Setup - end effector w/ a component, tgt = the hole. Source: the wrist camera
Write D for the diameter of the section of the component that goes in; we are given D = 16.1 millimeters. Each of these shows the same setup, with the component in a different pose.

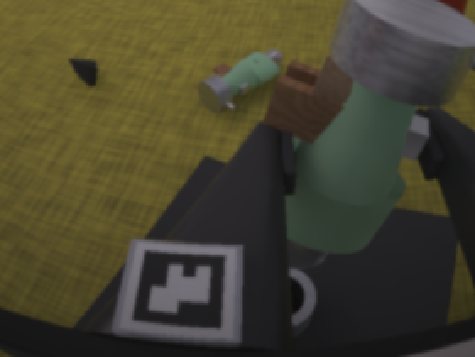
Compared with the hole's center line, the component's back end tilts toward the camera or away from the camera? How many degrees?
Away, 8 degrees
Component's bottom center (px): [295, 251]
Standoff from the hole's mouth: 31 mm

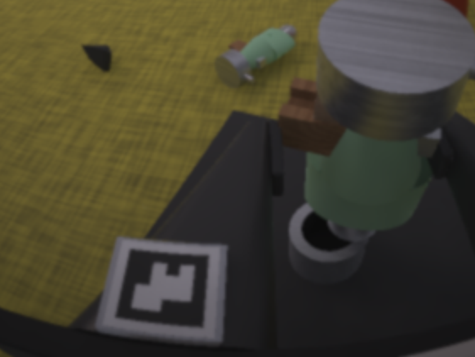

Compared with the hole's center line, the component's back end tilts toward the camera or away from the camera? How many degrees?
Toward, 8 degrees
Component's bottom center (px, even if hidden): [352, 222]
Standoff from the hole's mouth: 3 mm
